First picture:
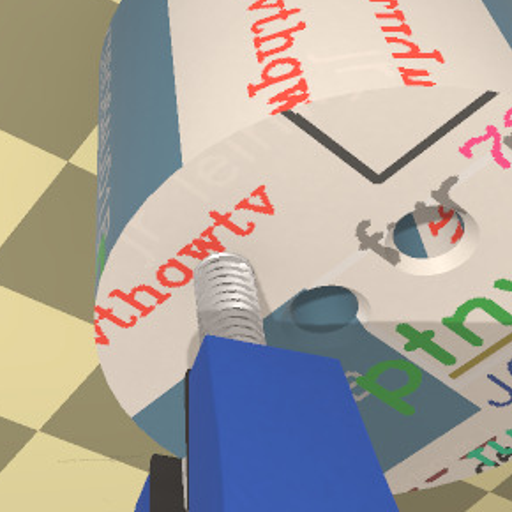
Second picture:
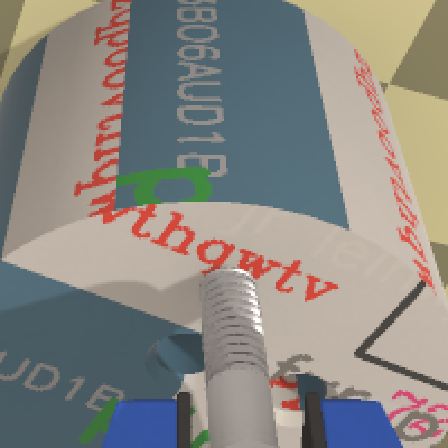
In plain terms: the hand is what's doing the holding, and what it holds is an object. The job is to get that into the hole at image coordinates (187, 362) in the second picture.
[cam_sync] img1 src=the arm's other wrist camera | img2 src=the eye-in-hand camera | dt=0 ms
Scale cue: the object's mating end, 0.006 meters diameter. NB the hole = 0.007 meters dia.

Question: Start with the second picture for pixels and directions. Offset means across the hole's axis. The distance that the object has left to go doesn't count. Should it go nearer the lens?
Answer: No

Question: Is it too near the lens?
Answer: Yes

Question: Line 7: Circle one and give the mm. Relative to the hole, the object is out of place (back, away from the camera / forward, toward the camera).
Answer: Forward, toward the camera, 11.9 mm

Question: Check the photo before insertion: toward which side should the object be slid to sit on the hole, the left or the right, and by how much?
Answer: The left, 4.5 mm

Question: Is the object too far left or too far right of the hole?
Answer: right

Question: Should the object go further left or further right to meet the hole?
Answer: left

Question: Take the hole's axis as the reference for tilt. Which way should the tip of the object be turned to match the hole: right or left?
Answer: Right

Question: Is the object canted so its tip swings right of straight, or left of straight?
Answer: Left

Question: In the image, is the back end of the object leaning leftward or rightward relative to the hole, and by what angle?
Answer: Rightward, 2°
